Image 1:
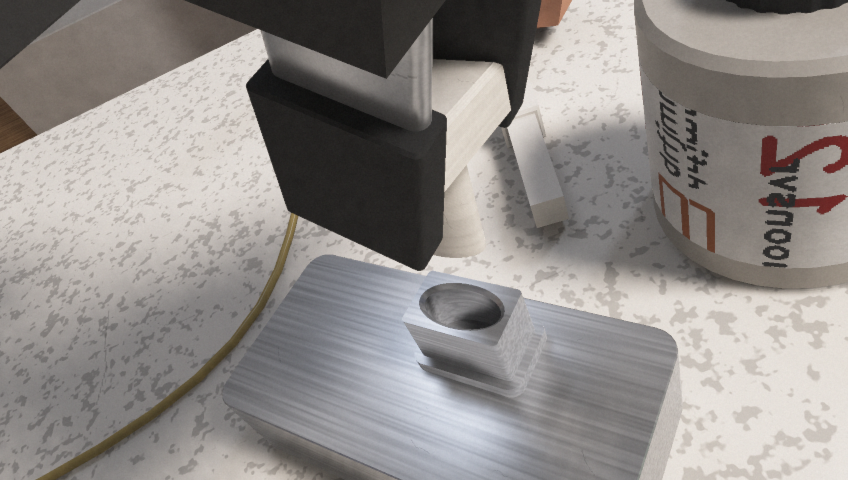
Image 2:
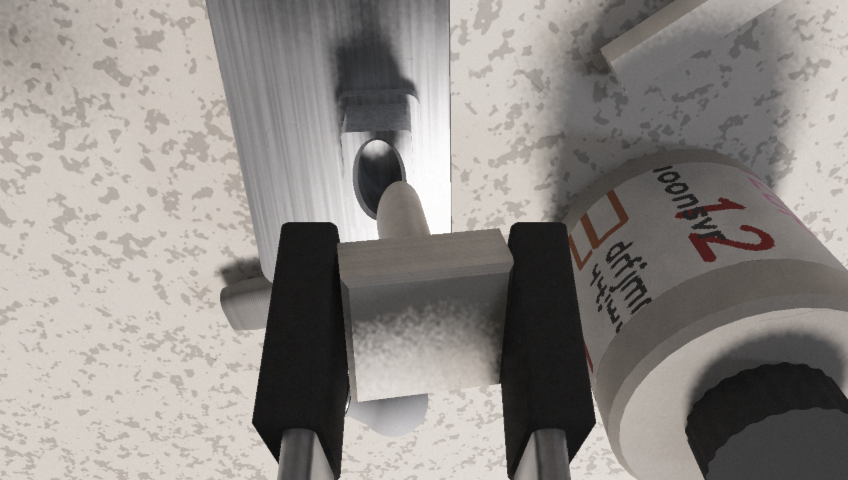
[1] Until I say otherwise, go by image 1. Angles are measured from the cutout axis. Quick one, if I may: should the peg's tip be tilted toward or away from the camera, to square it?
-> Away
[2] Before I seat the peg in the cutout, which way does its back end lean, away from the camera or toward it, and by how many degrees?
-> Away from the camera, by 5 degrees.
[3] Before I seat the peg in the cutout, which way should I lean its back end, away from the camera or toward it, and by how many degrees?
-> Toward the camera, by 5 degrees.
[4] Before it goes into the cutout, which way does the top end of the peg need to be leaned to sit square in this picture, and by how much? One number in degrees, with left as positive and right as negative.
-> 6°
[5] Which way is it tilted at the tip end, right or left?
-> left
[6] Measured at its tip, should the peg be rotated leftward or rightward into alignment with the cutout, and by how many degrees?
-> Rightward, 6°
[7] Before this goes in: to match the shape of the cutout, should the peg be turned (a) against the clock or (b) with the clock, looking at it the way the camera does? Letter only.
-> a
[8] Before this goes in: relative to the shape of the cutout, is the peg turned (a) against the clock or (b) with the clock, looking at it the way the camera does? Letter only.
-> b
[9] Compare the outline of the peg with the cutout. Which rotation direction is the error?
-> Clockwise
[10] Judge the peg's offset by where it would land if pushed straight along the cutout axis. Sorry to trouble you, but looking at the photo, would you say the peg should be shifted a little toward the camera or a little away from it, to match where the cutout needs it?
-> toward
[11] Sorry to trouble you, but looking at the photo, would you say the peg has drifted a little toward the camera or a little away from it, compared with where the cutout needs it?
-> away
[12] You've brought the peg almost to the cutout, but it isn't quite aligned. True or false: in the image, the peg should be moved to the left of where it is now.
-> True
